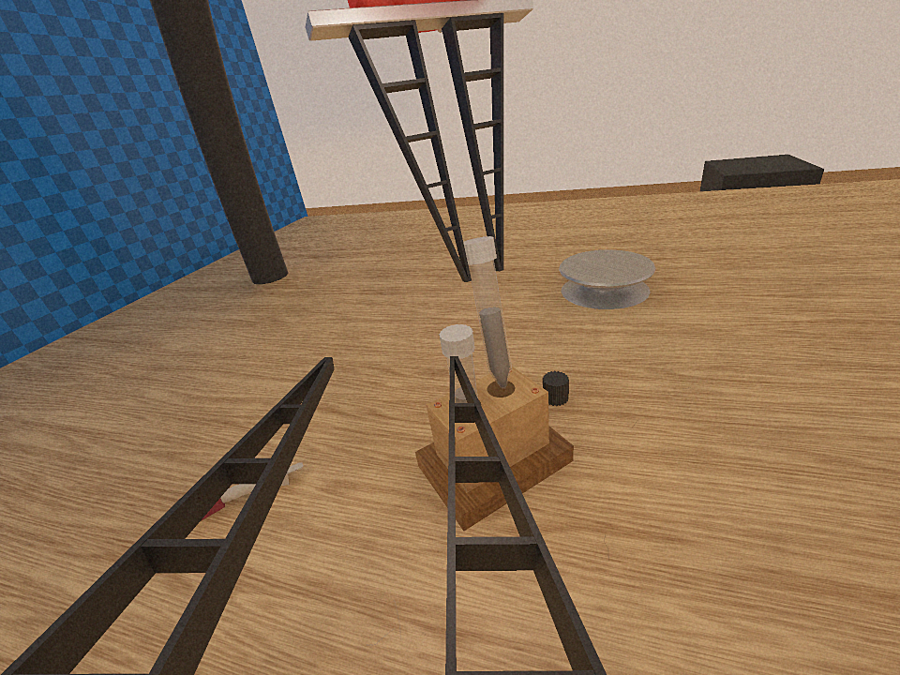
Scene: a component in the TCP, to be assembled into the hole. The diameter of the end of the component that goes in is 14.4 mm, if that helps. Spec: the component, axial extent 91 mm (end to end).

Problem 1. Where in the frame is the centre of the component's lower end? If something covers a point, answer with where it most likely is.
(503, 387)
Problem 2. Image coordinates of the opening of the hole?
(500, 388)
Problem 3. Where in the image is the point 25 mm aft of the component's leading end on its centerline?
(496, 350)
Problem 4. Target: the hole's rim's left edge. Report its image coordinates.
(487, 389)
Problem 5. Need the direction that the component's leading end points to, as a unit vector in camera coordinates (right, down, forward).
[0.20, 0.92, 0.35]
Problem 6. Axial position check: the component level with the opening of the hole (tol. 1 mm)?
Yes
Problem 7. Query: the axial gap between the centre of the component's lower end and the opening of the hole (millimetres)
0.5
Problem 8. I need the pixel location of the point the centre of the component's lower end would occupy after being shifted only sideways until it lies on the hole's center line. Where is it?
(500, 387)
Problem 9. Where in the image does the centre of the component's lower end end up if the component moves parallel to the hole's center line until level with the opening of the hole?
(503, 387)
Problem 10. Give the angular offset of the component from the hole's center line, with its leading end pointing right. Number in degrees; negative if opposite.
4.6
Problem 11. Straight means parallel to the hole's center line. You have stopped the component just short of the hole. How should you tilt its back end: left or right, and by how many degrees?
Right, 4.6°
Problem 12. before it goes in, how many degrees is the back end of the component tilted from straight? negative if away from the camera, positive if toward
-9.1°
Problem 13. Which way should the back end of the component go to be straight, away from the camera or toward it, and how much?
Toward the camera, 9.1 degrees.
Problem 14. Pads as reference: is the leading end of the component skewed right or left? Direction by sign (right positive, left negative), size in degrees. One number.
-0.6
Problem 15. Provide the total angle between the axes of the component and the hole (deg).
10.2
